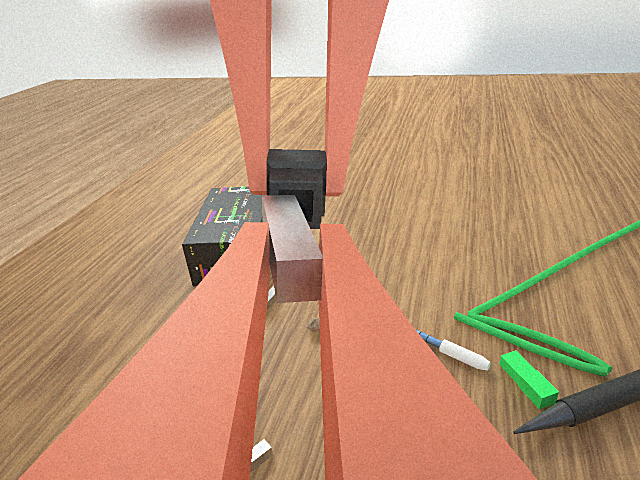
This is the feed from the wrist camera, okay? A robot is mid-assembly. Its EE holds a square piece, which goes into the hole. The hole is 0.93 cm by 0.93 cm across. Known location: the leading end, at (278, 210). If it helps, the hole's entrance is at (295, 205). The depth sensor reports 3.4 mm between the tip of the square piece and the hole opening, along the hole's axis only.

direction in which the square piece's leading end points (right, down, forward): [-0.18, -0.36, 0.92]
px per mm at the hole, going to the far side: 3.4
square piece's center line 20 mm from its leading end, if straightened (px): (274, 248)
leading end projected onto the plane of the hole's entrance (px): (279, 205)
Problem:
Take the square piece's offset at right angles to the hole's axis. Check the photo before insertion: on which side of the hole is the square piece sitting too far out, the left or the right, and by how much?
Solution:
The left, 4.5 mm
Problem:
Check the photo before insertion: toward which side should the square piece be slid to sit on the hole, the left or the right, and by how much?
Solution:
The right, 4.5 mm
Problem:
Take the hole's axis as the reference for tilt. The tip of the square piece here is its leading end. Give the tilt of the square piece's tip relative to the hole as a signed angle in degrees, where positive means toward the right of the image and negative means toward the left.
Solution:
-8°
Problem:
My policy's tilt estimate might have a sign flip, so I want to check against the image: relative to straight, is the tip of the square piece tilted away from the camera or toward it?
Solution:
The tip is tilted away from the camera.
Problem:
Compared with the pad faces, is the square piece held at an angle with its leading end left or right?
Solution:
left
